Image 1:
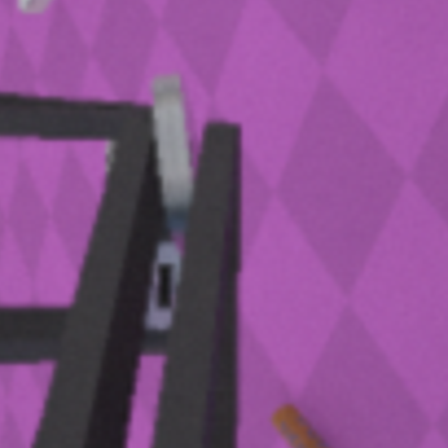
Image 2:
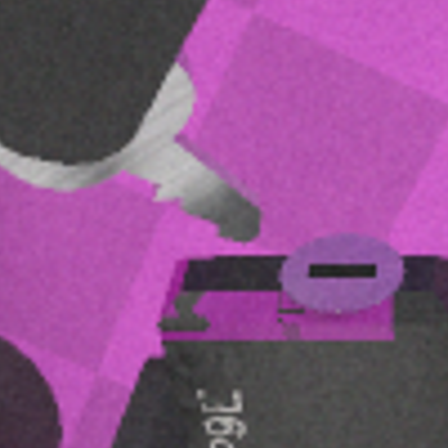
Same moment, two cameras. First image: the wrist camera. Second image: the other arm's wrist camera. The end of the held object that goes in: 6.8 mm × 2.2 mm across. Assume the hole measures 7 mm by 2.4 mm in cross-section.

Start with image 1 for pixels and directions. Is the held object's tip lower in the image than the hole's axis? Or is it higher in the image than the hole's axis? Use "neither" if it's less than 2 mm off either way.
higher

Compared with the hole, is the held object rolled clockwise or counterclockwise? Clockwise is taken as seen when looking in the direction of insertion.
counterclockwise

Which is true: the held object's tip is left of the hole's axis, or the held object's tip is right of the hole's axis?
right

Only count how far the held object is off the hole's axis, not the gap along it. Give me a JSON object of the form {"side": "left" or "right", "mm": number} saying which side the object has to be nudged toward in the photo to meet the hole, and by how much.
{"side": "left", "mm": 5.9}

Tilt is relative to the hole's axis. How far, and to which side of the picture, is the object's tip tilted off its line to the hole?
16° to the right

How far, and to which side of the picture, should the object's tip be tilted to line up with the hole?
16° to the left

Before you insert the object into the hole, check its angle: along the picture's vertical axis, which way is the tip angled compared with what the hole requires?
Down

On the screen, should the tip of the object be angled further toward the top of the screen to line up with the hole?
Yes

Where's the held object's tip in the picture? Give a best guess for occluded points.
(205, 223)

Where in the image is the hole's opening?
(164, 286)

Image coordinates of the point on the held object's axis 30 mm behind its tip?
(180, 163)

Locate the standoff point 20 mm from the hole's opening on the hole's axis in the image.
(196, 337)

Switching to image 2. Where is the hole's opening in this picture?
(342, 271)

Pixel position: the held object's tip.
(251, 231)

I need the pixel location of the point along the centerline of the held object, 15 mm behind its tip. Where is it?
(160, 161)

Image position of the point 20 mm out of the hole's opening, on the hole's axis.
(328, 102)

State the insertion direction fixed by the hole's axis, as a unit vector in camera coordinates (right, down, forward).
[0.00, 0.75, 0.67]

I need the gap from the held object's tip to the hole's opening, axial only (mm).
1.6 mm

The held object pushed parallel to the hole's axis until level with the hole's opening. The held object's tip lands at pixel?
(252, 243)

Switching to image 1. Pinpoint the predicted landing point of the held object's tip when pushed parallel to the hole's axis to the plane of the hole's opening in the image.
(203, 220)

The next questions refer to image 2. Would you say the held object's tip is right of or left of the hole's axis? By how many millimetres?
left, 9.0 mm

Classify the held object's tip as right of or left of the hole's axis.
left

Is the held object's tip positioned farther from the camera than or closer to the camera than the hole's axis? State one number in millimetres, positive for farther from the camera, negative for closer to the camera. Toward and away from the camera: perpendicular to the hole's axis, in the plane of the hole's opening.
6.6

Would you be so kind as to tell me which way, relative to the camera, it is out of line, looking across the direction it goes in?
Away from the camera
